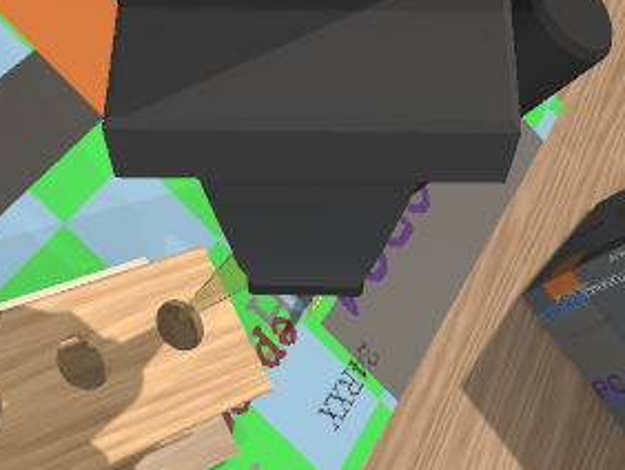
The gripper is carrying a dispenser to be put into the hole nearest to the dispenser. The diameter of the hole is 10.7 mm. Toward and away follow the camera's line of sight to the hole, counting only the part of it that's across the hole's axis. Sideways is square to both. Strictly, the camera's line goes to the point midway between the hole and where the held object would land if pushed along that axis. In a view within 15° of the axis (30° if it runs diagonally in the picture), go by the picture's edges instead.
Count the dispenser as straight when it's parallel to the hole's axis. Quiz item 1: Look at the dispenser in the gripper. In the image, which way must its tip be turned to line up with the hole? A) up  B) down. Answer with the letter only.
A

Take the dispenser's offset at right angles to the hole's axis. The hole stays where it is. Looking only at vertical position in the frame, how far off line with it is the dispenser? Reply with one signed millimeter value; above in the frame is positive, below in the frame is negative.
+1 mm

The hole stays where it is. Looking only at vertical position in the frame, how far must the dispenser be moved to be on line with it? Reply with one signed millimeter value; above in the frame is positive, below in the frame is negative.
-1 mm

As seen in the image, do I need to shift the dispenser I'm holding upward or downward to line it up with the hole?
downward

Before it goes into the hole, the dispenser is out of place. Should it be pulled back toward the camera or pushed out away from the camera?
Pulled back

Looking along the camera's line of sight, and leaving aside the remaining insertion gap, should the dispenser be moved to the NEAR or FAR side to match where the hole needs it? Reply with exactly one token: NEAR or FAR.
NEAR
